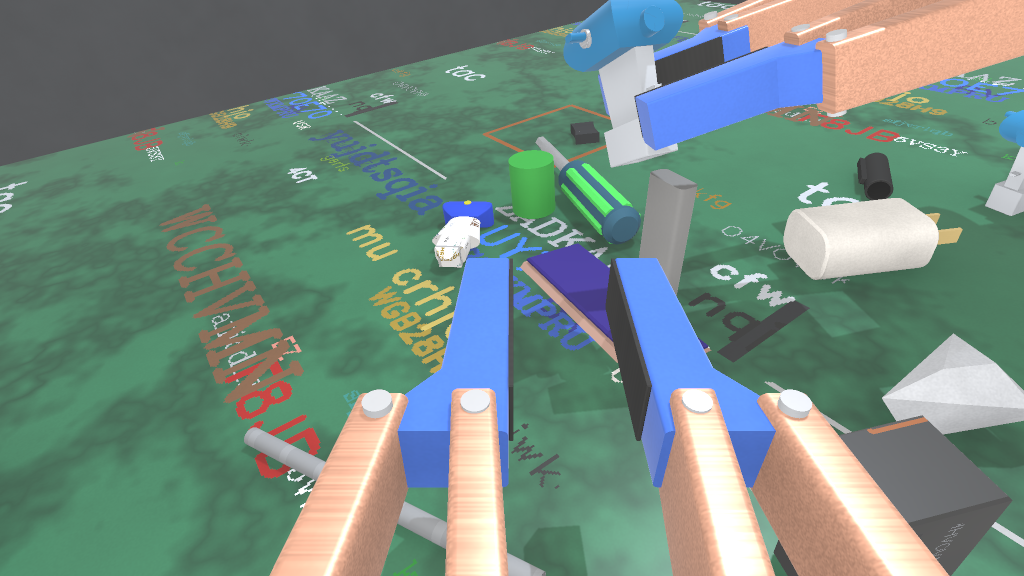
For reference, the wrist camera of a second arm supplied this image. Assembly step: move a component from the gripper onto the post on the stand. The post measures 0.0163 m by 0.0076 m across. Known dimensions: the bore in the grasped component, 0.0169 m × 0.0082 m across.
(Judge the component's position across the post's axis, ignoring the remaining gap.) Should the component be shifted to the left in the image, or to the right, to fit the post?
It should be shifted to the right.

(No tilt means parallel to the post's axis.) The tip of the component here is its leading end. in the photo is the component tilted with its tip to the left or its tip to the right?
right

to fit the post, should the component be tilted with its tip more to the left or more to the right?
left

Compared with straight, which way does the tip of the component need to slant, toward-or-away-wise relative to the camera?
Away from the camera
